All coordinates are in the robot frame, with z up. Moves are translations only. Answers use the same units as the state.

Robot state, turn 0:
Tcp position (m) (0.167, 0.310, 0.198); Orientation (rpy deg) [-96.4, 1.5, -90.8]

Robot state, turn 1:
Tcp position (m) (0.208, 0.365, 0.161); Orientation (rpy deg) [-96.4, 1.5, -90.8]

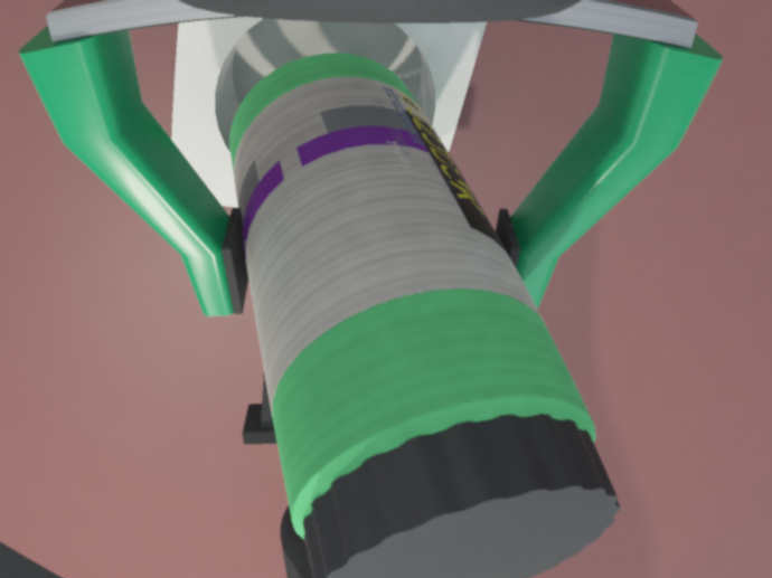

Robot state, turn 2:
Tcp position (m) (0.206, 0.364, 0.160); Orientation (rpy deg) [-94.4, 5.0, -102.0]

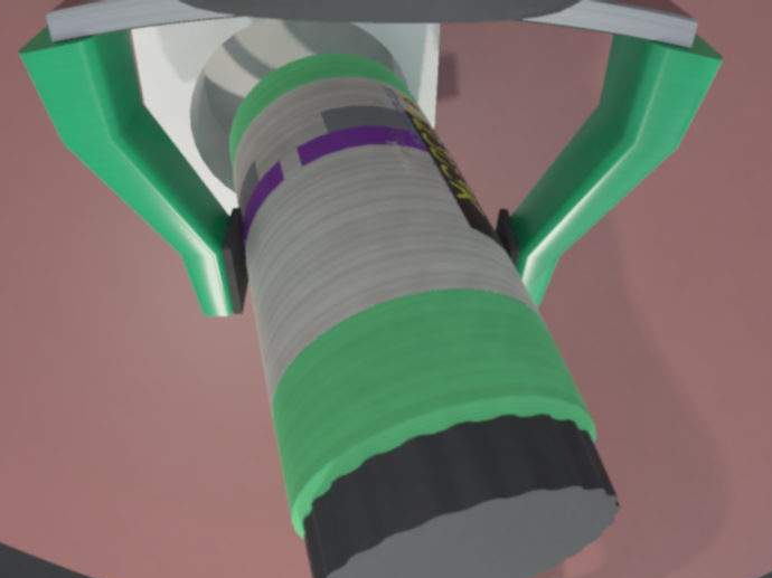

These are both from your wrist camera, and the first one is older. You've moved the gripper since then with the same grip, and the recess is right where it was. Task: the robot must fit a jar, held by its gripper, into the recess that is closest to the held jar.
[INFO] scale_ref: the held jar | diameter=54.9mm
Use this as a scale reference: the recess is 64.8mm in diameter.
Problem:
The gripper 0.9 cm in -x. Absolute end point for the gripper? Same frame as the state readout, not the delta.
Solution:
(0.197, 0.364, 0.160)
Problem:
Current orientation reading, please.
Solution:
[-94.4, 5.0, -102.0]
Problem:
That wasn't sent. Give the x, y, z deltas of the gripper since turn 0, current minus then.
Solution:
(0.039, 0.054, -0.038)
